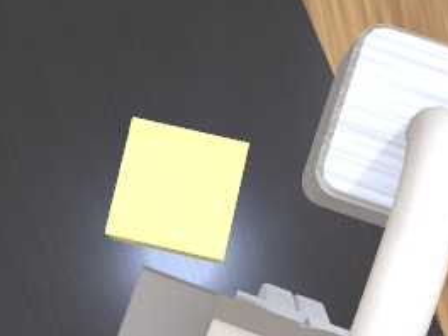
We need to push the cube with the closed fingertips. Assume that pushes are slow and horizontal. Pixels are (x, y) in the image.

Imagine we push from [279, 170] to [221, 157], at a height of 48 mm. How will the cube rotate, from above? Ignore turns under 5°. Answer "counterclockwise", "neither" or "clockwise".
counterclockwise
